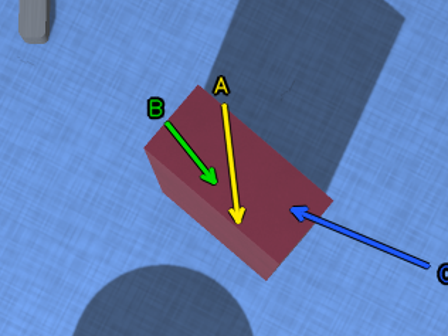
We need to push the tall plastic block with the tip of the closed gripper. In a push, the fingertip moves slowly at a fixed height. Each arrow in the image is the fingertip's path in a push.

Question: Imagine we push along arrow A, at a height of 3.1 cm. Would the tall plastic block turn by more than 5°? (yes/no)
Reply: yes
